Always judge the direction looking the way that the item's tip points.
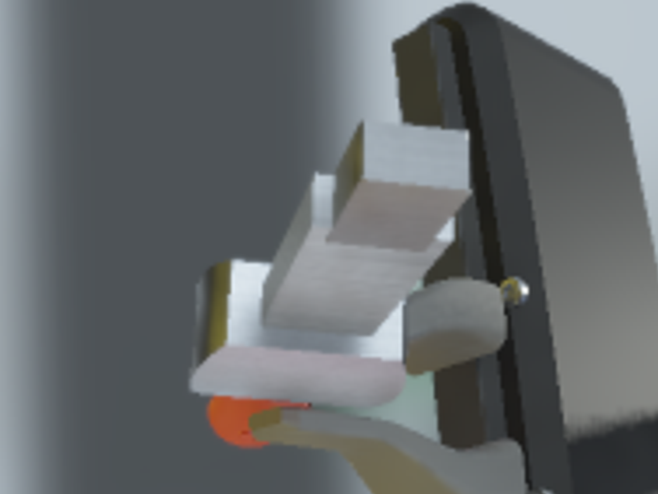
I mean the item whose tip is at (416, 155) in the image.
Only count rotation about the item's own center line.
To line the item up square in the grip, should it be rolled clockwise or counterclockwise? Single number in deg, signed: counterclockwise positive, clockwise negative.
-7
